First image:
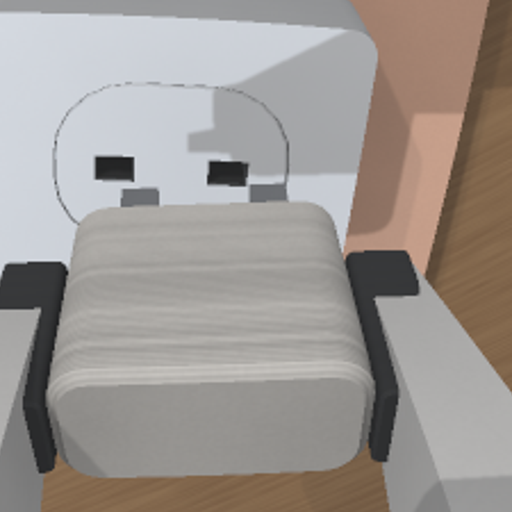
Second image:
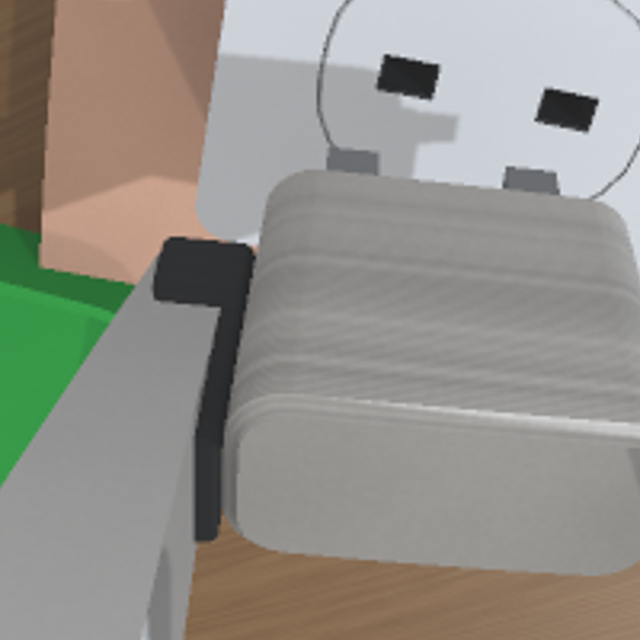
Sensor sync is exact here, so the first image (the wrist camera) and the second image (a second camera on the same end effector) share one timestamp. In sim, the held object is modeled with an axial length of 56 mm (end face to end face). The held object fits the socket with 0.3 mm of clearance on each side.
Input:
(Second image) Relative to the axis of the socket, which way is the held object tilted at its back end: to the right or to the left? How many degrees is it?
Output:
0.0 degrees
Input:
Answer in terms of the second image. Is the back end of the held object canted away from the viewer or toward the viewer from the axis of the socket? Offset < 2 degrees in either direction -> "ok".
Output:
ok
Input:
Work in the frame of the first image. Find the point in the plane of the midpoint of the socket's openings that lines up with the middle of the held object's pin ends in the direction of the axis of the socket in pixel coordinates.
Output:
[202, 152]
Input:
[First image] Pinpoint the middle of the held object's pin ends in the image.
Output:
[203, 194]
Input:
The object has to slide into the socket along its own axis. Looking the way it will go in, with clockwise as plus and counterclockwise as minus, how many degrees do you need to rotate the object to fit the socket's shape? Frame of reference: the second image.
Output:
+5.5°
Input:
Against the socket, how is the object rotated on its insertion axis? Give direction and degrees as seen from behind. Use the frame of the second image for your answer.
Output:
Anticlockwise 5.5°
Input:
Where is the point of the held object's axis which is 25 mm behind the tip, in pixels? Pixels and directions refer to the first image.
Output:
[206, 279]
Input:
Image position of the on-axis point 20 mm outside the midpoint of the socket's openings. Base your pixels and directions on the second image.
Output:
[497, 169]
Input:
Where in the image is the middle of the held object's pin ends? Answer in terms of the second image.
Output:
[440, 170]
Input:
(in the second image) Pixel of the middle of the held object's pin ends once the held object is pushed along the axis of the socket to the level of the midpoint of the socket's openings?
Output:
[438, 112]
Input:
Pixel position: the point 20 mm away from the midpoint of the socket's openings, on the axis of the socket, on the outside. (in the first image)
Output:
[169, 227]
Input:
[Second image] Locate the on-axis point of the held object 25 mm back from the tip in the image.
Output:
[445, 290]
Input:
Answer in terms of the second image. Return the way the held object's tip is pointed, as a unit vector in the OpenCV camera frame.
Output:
[-0.01, -0.59, 0.81]
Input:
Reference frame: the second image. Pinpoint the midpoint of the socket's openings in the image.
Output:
[488, 93]
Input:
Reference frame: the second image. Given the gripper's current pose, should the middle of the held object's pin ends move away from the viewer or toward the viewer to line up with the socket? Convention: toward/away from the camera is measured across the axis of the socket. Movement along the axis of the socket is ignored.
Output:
toward
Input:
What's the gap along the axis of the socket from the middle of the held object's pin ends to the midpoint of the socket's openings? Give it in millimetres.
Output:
15 mm
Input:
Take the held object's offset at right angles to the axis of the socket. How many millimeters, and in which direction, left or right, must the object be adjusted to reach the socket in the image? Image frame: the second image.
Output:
7 mm, right
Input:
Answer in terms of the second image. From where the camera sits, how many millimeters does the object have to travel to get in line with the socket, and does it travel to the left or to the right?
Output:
7 mm, to the right
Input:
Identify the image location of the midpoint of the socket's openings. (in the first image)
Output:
[170, 171]
